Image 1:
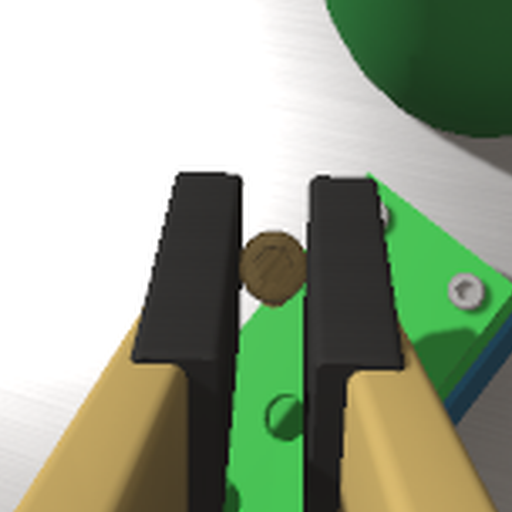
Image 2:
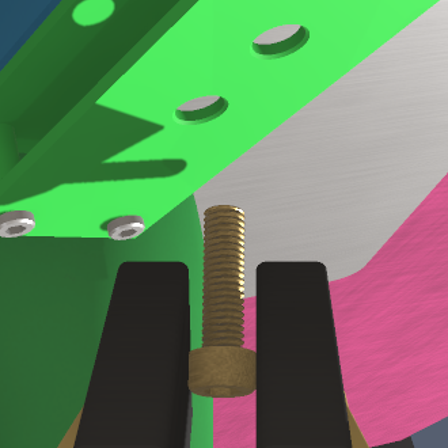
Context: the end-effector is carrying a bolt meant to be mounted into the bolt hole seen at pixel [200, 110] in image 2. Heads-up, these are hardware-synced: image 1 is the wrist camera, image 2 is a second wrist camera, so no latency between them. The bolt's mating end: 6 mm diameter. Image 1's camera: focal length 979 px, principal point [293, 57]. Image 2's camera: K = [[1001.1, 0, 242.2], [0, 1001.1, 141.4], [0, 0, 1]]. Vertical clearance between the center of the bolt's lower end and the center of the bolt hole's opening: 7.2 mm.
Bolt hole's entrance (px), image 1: [286, 418]
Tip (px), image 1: [273, 289]
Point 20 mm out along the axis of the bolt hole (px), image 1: [249, 414]
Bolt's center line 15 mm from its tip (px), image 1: [273, 275]
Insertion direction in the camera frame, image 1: [0.25, 0.36, 0.90]
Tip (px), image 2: [224, 212]
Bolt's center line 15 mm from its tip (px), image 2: [223, 313]
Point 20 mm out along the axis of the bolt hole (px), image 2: [241, 252]
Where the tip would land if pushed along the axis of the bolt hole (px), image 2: [211, 167]
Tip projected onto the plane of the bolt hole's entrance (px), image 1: [285, 295]

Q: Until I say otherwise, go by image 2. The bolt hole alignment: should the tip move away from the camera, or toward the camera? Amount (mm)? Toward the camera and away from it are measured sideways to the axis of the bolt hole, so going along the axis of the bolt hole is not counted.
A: Toward, 19.0 mm

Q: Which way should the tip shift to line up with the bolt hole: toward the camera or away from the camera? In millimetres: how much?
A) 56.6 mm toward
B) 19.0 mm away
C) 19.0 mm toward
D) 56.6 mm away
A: C

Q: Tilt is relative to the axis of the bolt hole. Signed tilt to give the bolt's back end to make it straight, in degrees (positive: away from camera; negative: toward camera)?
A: +1.9°

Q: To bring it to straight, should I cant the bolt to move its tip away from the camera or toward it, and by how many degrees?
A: Tip toward the camera, 1.9°

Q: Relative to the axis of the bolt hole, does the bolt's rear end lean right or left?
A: Left

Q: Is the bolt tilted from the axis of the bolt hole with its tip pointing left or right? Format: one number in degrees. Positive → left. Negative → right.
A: -15.3

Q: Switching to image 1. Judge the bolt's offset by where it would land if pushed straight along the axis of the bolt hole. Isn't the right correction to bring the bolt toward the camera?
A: Yes

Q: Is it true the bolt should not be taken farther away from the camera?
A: Yes
